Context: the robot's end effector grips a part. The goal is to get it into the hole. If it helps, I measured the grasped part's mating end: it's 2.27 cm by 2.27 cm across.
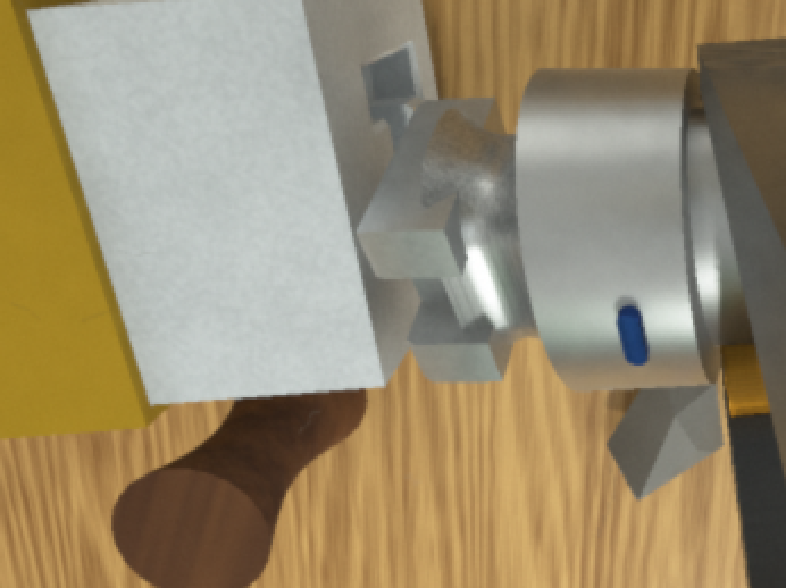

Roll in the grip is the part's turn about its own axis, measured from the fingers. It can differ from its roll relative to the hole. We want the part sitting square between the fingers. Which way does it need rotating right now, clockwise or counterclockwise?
It needs rotating clockwise, by 24°.
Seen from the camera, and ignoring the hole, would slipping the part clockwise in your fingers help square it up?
Yes
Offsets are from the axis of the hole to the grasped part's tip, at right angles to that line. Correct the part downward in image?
No
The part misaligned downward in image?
Yes
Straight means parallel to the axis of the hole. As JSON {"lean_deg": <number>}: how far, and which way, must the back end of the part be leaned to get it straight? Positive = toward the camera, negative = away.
{"lean_deg": -8}
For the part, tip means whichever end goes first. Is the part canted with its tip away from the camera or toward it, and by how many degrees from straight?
Tip away from the camera, 8°
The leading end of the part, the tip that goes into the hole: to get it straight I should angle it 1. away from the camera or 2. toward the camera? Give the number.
2
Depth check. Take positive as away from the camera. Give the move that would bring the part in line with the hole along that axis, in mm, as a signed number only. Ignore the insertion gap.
+19
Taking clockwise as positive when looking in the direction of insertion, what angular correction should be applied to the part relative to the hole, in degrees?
24°
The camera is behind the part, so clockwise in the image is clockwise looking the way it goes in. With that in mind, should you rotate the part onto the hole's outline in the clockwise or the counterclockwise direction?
Rotate it in the clockwise direction.
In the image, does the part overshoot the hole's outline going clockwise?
No.
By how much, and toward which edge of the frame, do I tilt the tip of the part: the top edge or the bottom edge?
2° toward the bottom edge
